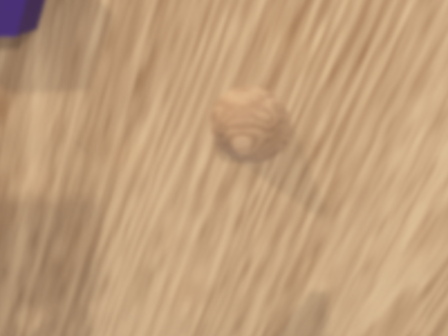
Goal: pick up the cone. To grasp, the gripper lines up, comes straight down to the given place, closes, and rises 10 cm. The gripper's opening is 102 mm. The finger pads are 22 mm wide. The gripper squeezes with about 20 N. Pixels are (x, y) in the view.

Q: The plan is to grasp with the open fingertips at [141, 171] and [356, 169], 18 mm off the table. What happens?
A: It slips out as the fingers close.
